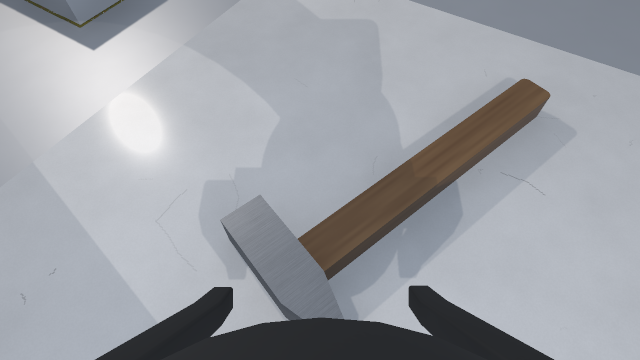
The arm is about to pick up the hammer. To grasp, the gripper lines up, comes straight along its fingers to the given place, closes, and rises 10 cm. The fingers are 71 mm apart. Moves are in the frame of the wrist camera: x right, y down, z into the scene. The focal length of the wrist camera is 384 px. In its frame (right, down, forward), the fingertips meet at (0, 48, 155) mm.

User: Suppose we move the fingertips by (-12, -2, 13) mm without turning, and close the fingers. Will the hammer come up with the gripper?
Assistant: Yes.

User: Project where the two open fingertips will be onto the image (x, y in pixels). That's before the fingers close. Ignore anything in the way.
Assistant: (213, 285) and (375, 284)

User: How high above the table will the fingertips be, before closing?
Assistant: 10 mm

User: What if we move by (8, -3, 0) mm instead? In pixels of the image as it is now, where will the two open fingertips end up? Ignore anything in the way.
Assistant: (253, 290) and (429, 288)

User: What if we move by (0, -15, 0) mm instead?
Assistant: (233, 259) and (408, 258)

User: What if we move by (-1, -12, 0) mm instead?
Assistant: (231, 269) and (406, 268)

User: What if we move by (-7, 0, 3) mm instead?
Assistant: (218, 296) and (390, 294)

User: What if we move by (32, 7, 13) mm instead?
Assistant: (313, 305) and (475, 304)

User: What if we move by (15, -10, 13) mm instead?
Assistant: (274, 266) and (436, 264)
